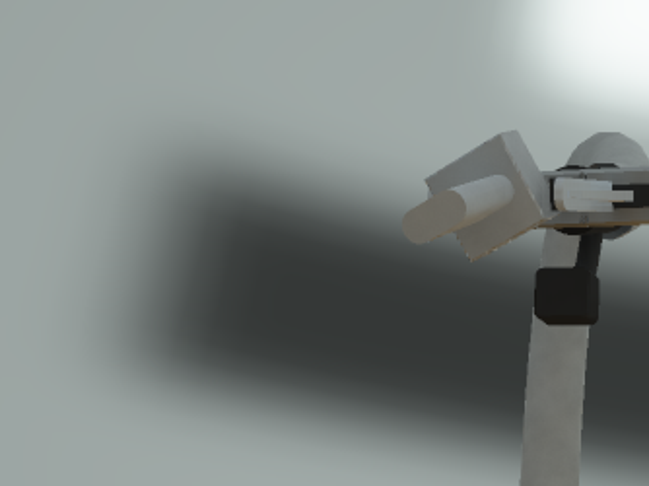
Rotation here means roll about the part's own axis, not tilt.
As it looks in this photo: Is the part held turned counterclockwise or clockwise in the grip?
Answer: counterclockwise
